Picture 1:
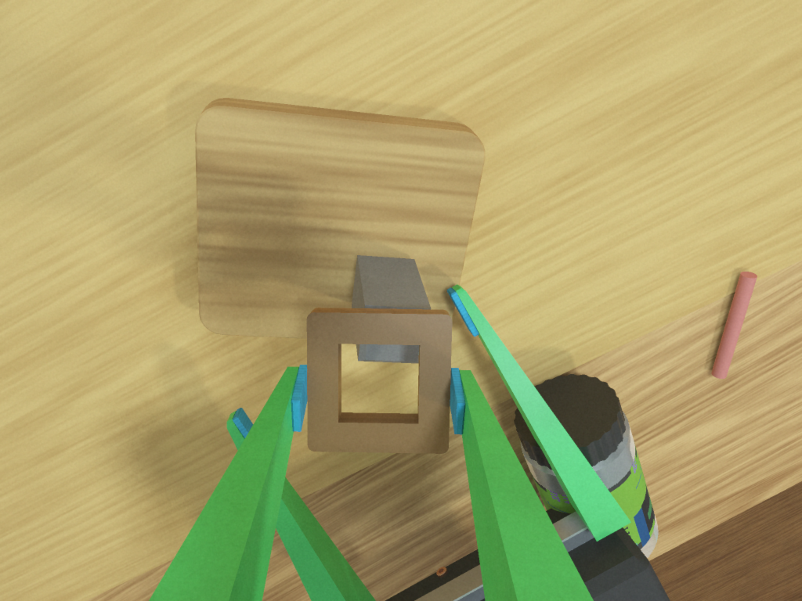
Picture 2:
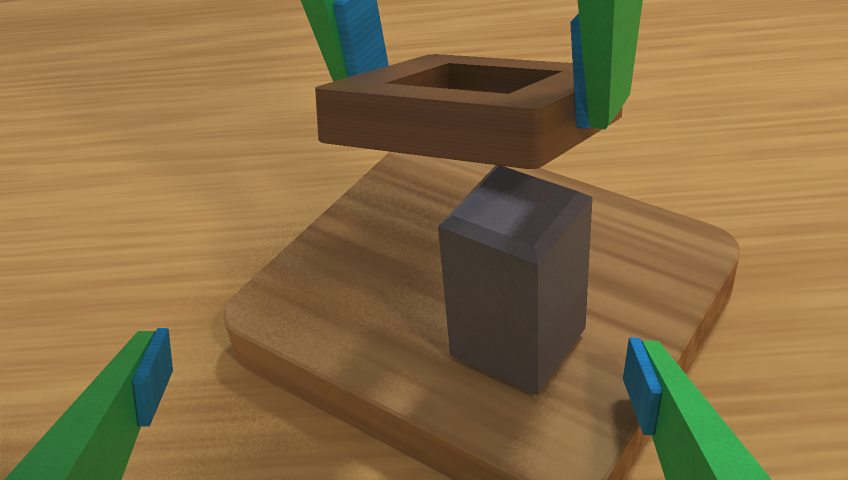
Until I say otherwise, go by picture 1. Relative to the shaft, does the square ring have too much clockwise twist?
No.

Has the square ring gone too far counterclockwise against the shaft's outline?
Yes

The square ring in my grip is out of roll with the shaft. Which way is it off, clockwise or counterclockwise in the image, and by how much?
Counterclockwise, by 6°.

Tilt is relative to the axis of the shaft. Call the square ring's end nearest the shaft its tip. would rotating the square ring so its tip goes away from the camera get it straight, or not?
no

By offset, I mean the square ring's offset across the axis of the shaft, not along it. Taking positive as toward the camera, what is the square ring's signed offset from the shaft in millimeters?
-1.1 mm

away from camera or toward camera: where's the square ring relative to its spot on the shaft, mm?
away from camera, 1.1 mm

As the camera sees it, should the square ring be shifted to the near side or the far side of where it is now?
the near side

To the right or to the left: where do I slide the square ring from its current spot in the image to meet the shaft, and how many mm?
To the right, 6.6 mm

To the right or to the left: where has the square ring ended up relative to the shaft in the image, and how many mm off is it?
To the left, 6.6 mm

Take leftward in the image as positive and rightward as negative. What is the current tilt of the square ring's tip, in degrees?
-4°
